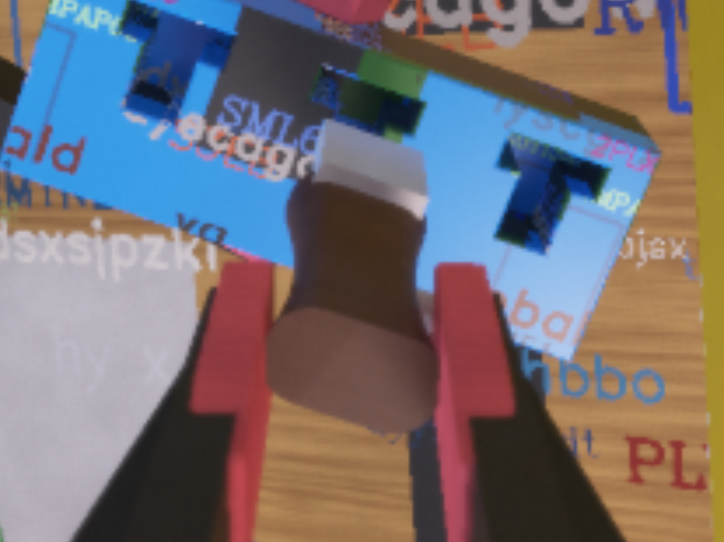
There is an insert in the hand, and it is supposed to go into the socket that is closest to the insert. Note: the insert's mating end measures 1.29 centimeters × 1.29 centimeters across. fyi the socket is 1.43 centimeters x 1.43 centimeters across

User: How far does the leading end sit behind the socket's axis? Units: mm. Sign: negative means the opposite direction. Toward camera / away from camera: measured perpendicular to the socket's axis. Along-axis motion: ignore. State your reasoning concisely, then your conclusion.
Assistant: Leading end at (356, 179), socket at (355, 133)
Gap along the axis ≈ 10.4 mm
Pushed straight in, it lands at (356, 153)
Its miss has a component of 19.4 px away from the viewer
Scale that way ≈ 7.18 px/mm
Offset = 19.4 / 7.18 = 2.7 mm
So: 2.7
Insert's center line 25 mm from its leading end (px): (355, 257)
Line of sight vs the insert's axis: 19°
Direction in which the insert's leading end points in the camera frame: [0.00, -0.24, 0.97]
